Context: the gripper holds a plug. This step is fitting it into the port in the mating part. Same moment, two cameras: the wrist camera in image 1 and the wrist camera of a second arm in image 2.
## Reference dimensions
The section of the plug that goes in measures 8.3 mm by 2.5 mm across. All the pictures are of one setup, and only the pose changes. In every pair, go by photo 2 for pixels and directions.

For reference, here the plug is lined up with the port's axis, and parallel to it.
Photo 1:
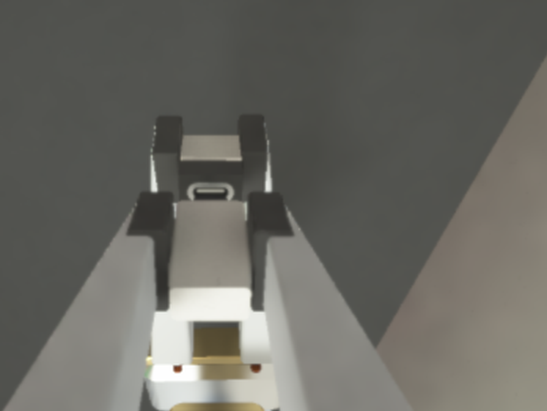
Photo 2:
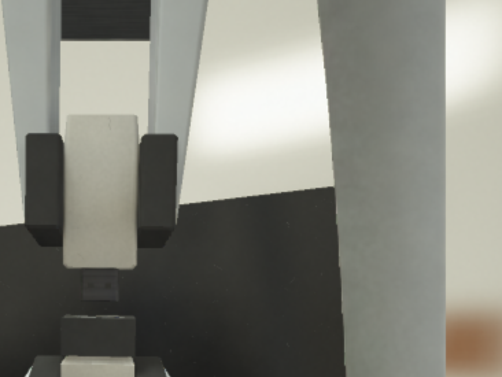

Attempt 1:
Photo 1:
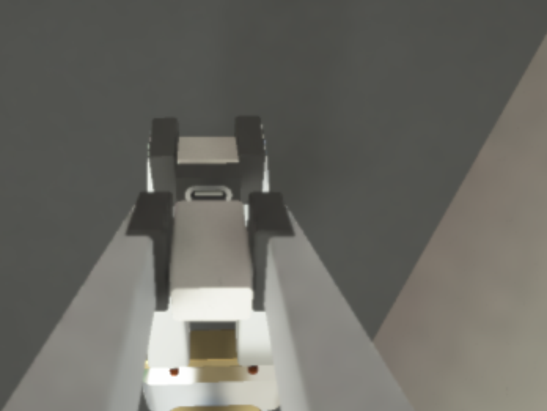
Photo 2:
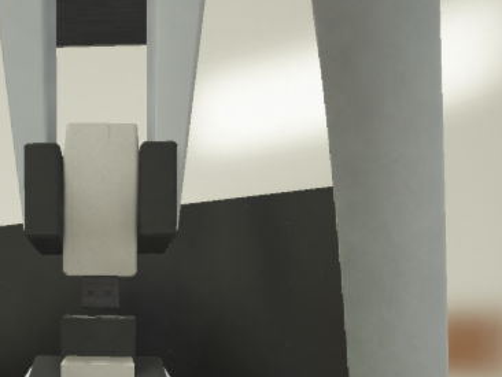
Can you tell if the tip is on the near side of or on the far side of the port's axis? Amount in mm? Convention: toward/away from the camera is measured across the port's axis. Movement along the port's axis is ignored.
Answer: 0.0 mm

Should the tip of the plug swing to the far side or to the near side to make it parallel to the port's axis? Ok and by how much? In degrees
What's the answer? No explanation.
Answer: near side, 0.1°

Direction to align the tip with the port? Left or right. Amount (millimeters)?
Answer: 0.0 mm
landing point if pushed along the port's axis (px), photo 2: (99, 316)
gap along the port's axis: 1.8 mm

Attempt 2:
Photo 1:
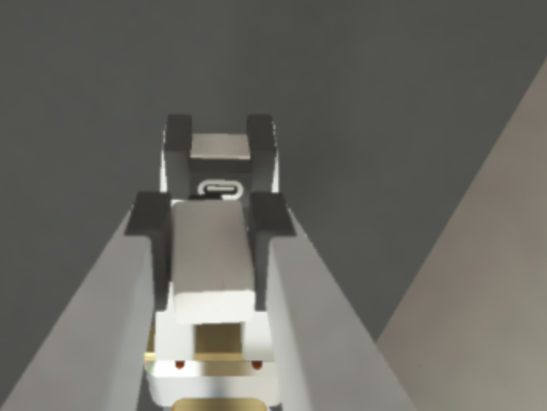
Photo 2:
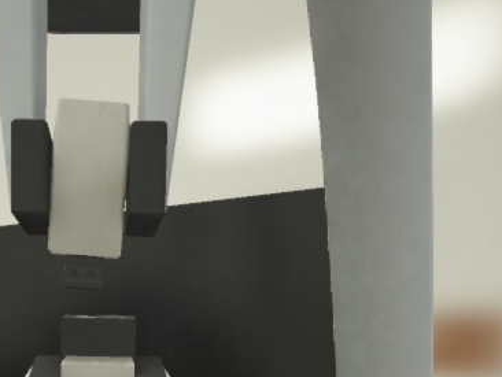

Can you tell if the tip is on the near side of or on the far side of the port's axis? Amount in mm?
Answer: far side, 1.3 mm

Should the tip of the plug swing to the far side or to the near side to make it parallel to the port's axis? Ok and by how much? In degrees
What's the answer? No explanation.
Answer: near side, 2.2°

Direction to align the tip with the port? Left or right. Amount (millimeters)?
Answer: right, 3.7 mm
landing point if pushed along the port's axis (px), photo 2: (82, 316)
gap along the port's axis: 6.0 mm
